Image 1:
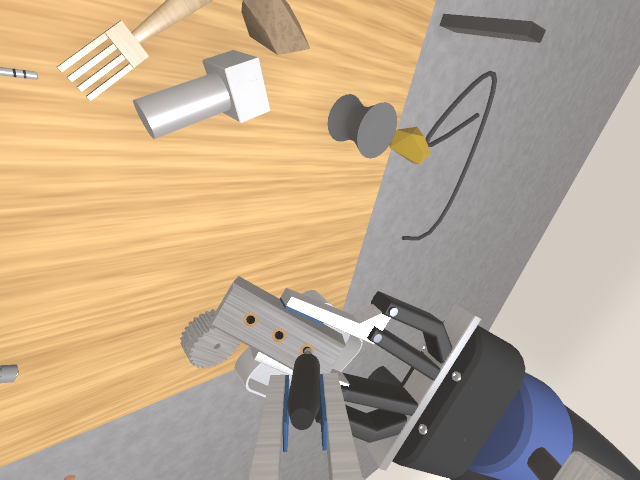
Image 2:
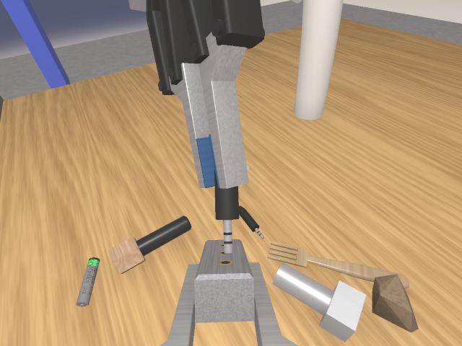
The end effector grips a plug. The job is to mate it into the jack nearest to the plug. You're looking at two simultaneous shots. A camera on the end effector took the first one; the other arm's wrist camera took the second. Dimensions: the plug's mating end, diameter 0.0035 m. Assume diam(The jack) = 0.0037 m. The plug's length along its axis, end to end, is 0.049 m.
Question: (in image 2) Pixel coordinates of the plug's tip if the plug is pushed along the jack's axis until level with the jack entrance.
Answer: [228, 262]
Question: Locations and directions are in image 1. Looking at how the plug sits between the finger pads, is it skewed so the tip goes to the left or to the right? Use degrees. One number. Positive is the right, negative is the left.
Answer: 3
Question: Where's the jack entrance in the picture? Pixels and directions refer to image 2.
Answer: [225, 262]
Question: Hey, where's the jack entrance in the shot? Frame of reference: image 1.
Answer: [307, 350]
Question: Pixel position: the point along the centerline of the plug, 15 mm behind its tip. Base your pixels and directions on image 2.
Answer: [227, 216]
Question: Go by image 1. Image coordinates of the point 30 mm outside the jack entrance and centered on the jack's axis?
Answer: [308, 386]
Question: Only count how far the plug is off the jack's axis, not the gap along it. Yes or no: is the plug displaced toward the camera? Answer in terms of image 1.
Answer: Yes
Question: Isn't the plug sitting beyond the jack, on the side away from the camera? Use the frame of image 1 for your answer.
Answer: No
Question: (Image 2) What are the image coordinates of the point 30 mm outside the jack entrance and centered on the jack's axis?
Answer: [224, 188]
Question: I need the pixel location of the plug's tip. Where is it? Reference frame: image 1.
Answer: [308, 351]
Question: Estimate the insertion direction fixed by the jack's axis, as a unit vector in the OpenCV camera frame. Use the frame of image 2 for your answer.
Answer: [0.02, 1.00, -0.04]
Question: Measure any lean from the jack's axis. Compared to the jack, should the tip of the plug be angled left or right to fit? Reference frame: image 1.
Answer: Left.
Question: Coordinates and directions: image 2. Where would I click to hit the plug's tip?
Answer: [228, 253]
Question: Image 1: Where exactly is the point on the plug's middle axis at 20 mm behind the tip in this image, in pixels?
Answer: [306, 372]
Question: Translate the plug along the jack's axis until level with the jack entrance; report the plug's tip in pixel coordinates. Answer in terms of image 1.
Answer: [308, 348]
